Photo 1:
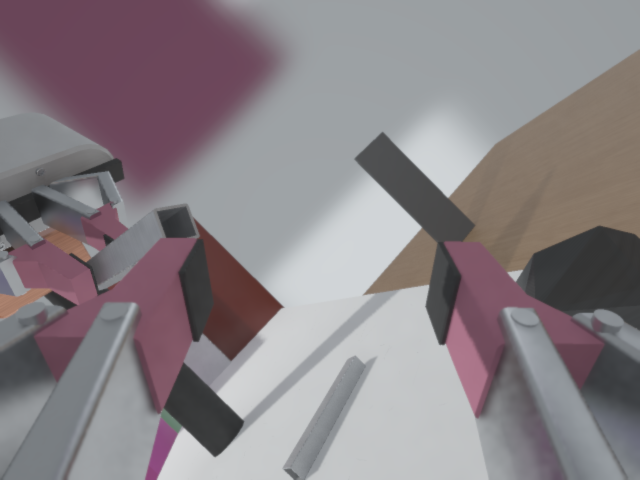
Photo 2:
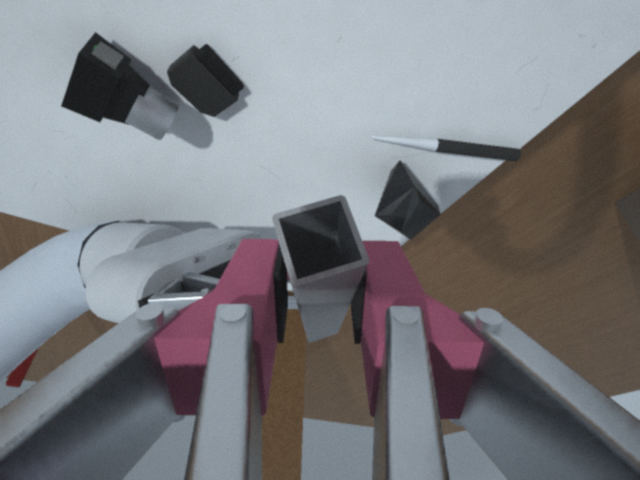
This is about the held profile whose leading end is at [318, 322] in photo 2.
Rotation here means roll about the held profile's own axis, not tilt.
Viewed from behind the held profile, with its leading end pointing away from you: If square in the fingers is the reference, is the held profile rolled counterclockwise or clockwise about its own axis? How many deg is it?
18.5 degrees counterclockwise
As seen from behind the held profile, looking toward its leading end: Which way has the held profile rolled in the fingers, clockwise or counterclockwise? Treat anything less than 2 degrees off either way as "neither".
counterclockwise
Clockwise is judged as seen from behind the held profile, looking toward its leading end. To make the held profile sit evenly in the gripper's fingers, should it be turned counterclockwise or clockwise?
clockwise
